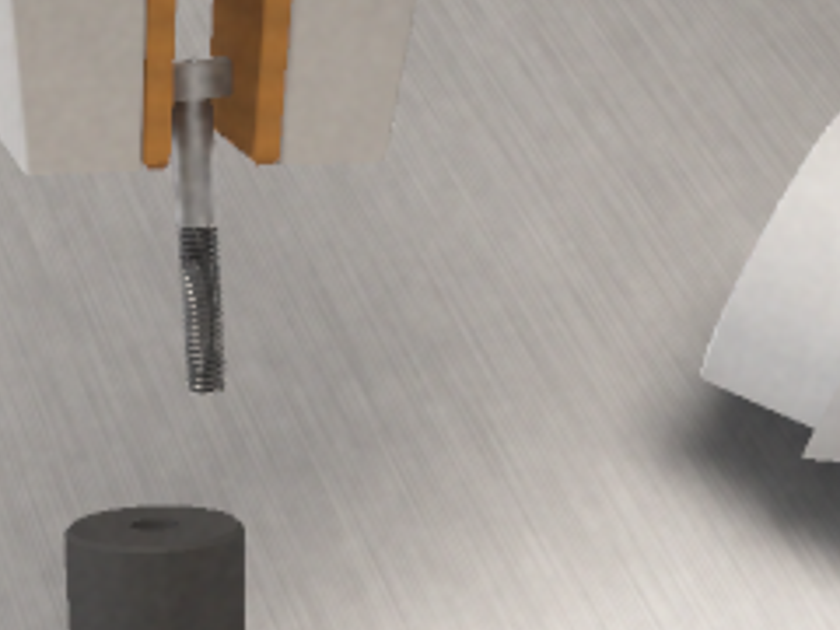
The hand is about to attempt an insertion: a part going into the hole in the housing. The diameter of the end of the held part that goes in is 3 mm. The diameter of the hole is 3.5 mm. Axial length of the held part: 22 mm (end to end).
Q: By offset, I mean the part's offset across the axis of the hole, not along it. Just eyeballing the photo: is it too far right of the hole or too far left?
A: It's too far right.

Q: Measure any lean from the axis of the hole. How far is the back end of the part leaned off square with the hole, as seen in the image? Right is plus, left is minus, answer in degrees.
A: -2°

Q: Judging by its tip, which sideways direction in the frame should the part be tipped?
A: Left

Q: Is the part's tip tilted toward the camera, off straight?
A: No.
